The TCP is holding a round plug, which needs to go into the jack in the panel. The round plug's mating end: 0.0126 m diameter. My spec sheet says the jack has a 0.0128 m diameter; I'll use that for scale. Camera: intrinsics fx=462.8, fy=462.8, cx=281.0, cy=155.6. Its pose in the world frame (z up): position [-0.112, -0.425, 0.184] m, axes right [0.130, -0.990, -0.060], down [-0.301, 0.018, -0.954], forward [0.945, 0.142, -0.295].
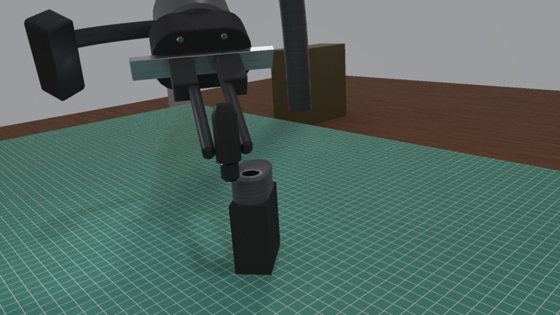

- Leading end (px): (230, 179)
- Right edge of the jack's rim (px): (259, 172)
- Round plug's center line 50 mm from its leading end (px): (223, 106)
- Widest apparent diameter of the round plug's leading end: 13 px
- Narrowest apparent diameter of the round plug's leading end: 4 px
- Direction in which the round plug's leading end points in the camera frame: [0.06, 0.95, 0.30]

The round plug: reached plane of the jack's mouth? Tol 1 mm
No
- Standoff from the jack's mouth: 3 mm
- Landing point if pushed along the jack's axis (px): (231, 183)
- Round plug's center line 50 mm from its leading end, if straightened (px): (223, 106)

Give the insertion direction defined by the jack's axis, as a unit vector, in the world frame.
[0.00, 0.00, -1.00]

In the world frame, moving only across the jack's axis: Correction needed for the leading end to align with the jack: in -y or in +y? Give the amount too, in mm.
-y, 9 mm

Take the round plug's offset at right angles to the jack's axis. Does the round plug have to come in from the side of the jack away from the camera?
No

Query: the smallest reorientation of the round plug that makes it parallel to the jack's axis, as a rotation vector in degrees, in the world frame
[0, 0, 0]

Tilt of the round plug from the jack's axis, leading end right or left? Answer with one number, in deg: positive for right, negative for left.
0
